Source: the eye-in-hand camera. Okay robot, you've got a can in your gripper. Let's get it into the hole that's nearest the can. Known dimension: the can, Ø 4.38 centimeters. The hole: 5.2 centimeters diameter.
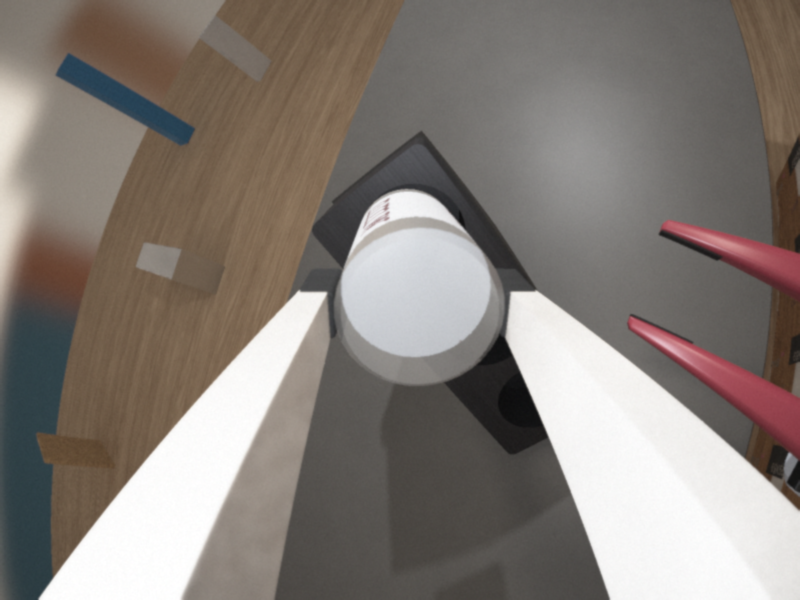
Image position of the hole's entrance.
(413, 235)
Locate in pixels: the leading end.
(407, 235)
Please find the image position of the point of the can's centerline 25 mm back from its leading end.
(409, 248)
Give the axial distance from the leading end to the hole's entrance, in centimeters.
1.3 cm
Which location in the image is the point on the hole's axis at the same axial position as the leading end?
(413, 243)
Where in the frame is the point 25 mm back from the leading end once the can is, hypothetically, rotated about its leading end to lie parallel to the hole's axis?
(404, 253)
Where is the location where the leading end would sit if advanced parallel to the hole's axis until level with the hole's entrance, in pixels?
(408, 228)
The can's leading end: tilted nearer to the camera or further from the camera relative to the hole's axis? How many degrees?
further, 5°
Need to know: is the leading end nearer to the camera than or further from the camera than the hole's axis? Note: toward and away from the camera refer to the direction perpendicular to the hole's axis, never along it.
nearer
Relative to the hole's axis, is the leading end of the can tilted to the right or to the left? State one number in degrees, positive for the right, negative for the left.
-4
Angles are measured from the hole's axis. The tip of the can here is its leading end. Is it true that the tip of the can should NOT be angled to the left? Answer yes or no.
yes
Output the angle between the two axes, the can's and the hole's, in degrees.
6°
